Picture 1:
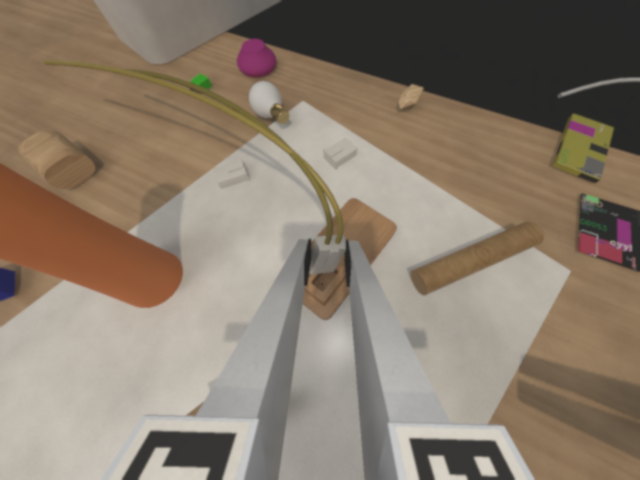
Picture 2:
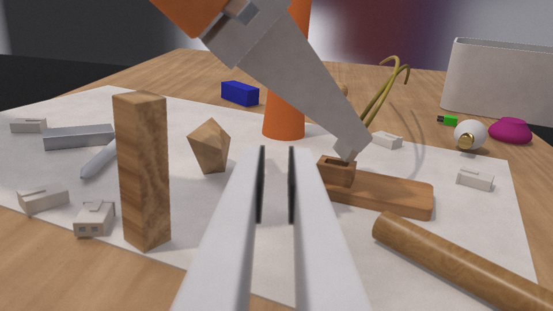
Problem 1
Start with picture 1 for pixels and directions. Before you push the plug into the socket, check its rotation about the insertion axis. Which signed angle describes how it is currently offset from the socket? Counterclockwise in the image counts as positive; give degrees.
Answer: -36°
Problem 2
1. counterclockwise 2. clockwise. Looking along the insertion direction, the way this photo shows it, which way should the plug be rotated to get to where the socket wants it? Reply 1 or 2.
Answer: 1
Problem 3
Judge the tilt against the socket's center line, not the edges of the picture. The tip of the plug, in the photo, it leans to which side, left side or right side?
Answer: left
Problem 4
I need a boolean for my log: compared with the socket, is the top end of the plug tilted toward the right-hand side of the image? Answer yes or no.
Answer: yes
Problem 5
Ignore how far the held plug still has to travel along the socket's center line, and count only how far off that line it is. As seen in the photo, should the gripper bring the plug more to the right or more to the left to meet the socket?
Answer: It should bring it more to the right.
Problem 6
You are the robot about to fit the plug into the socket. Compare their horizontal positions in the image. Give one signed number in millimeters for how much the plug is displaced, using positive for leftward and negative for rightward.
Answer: +2.1 mm
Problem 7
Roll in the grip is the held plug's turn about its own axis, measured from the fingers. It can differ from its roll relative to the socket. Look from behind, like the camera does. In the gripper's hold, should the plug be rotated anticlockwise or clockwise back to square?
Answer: It should be rotated clockwise by 20 degrees.
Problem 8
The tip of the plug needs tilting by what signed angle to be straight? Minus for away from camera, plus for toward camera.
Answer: -15°
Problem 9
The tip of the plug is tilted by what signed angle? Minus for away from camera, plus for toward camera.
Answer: +15°
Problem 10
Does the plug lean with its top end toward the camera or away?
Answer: away
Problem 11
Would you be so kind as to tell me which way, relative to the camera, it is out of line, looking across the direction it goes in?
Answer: Away from the camera
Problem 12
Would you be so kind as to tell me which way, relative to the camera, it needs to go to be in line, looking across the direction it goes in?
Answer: Toward the camera
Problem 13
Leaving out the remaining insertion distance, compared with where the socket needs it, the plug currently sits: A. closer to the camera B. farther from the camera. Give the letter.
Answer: B
